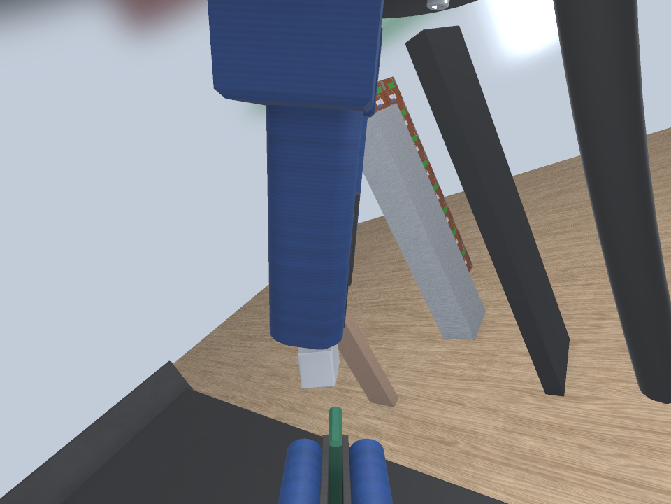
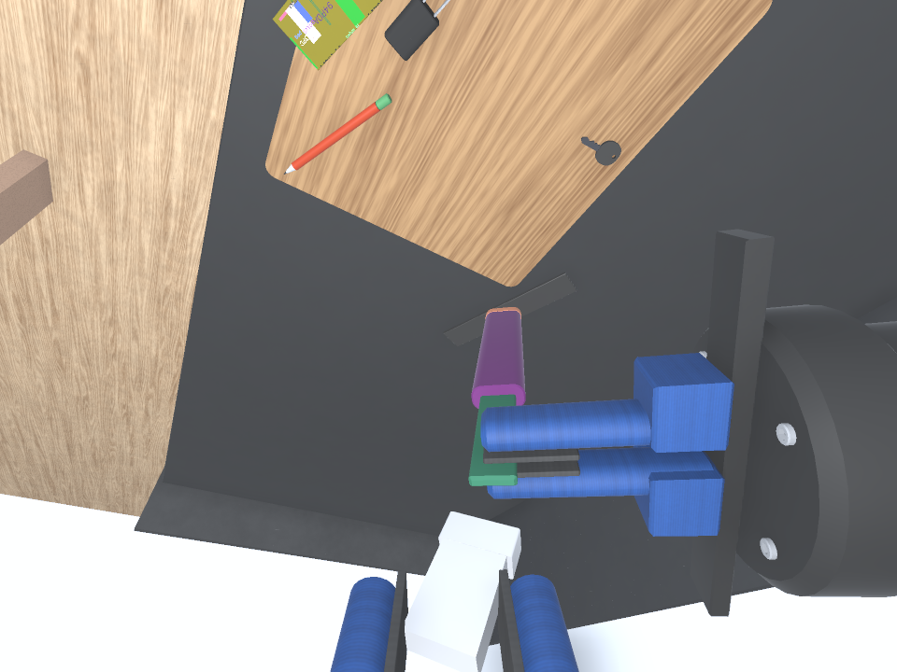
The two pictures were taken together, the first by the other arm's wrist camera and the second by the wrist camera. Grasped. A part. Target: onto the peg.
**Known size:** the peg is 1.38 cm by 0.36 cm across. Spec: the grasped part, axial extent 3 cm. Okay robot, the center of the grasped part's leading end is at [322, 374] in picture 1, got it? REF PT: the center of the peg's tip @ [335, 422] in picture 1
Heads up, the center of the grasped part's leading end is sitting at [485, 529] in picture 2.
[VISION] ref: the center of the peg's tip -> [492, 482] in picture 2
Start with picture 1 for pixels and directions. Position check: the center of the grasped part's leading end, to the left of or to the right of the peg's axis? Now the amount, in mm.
Left, 3 mm
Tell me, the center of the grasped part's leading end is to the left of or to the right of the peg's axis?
Left
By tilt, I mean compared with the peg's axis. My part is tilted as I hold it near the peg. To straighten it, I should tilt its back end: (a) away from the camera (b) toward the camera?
b
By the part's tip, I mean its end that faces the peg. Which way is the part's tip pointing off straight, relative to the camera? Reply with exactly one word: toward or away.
toward
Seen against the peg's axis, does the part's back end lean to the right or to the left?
Left
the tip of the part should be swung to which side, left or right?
left
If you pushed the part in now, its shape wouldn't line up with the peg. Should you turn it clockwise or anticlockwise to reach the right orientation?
Turn it anticlockwise.
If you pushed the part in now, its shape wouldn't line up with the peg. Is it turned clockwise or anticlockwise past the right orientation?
It's turned clockwise past it.
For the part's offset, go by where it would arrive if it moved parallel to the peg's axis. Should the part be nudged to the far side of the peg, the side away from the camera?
No
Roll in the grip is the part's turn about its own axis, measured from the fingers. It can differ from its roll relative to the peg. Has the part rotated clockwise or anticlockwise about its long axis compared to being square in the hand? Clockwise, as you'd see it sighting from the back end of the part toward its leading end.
Anticlockwise
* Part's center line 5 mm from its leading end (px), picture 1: [320, 355]
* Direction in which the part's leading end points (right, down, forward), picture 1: [0.11, 0.99, -0.03]
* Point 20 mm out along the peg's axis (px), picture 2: [489, 538]
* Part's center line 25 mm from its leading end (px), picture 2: [448, 628]
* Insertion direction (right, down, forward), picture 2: [0.14, -0.35, 0.93]
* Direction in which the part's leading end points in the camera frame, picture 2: [0.38, -0.46, 0.81]
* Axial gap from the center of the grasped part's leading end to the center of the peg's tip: 14 mm
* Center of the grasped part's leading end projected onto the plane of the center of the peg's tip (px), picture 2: [488, 492]
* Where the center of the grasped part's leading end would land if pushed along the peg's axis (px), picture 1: [323, 418]
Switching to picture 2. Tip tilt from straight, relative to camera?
8.9° toward the camera.
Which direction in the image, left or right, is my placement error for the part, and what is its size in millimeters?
Left, 1 mm
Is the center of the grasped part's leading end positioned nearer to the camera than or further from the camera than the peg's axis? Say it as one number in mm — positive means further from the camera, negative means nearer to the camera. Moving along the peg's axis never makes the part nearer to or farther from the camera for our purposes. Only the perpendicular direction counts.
4
